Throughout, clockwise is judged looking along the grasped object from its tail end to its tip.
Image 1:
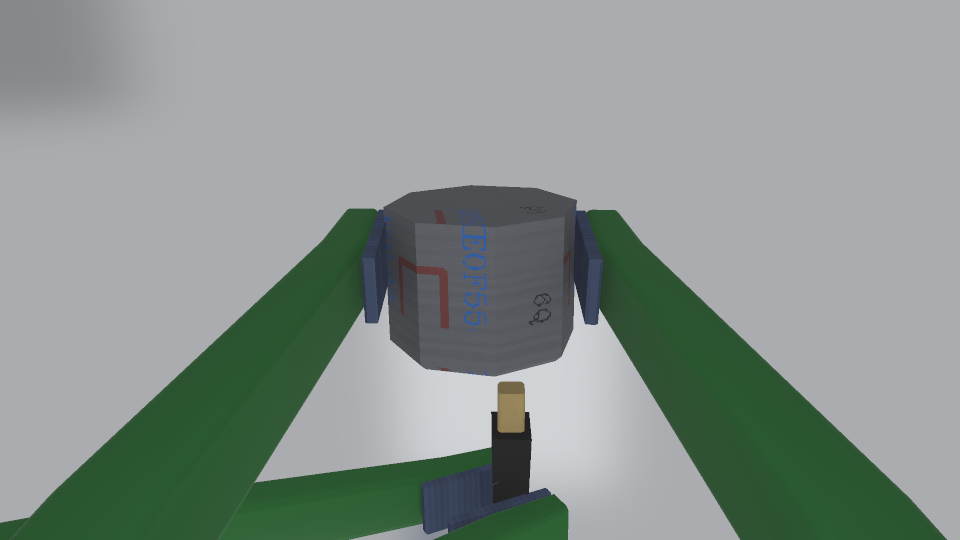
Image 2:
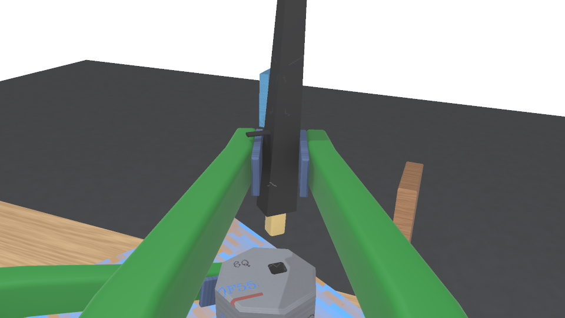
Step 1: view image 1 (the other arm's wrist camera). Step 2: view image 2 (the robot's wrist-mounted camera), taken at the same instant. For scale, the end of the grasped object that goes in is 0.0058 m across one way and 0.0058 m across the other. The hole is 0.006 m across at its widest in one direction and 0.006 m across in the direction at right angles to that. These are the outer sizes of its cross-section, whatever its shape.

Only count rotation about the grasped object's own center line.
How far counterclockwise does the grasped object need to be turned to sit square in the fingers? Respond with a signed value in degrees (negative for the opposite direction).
-27

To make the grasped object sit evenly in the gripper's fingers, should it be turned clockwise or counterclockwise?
clockwise

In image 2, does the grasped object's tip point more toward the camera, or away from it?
away
